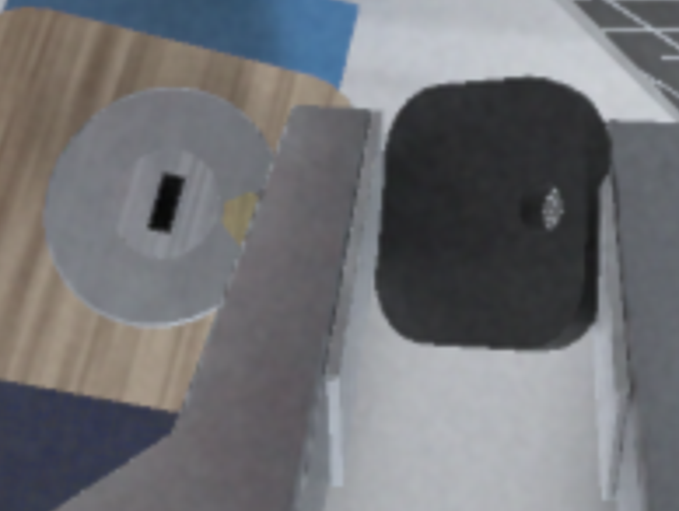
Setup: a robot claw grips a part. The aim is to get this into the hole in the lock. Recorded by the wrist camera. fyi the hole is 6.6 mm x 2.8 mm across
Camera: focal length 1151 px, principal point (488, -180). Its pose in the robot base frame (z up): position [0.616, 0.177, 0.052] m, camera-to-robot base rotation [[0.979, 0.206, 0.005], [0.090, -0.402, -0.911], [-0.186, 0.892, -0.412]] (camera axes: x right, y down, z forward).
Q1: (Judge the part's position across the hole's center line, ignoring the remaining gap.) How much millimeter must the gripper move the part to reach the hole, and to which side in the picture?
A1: 5 mm to the left
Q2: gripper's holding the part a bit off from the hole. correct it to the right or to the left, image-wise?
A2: to the left
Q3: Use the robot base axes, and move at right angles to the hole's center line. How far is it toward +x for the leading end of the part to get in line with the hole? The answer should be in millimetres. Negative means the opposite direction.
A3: -5
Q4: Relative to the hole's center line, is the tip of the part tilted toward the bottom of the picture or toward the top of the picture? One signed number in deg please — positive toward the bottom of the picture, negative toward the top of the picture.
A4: -0.8
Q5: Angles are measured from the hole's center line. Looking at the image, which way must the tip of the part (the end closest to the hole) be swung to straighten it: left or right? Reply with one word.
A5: right
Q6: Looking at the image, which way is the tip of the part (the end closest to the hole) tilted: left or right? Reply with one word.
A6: left
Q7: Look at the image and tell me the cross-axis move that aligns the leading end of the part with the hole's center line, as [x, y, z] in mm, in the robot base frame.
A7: [-5.2, 1.2, -1.3]
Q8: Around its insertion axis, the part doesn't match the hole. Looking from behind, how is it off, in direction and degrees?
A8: Counter-clockwise by 7.7°
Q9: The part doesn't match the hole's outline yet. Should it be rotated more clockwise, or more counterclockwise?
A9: It should be rotated more clockwise.
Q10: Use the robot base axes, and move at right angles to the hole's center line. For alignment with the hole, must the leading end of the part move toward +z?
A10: No
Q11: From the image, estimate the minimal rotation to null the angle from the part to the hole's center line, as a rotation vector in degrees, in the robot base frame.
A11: [6, -1, 36]
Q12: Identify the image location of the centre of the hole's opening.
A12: (166, 202)
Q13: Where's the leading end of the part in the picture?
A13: (233, 214)
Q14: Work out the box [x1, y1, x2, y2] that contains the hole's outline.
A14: [146, 171, 186, 234]
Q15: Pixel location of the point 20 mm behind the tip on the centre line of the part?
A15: (389, 211)
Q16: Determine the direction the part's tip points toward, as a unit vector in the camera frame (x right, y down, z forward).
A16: [-0.81, 0.20, 0.55]
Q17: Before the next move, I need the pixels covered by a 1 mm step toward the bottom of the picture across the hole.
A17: 8.9
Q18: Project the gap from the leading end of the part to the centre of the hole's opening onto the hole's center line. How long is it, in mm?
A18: Hard to tell when looking along the axis: roughly 21 to 37 mm. A look from the side would help.
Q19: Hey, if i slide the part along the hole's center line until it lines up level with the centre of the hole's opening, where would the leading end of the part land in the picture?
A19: (208, 223)
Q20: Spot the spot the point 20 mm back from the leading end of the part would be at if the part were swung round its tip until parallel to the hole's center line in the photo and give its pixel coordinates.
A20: (259, 203)
